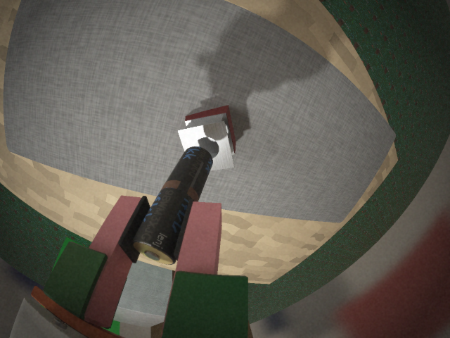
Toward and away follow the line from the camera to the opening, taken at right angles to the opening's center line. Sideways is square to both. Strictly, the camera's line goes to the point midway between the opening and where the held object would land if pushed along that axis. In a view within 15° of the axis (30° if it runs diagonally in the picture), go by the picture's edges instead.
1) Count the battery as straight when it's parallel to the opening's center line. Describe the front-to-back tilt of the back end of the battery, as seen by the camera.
Leaning away from the camera
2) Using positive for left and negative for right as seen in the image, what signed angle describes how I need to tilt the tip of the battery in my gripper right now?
5°
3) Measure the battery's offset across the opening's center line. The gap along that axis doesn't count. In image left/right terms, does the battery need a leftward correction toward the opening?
No
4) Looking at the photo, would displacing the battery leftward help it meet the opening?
No
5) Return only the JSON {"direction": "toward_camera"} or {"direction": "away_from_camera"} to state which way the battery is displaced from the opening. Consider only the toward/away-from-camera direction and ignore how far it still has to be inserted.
{"direction": "toward_camera"}
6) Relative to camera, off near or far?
Near
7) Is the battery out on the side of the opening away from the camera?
No
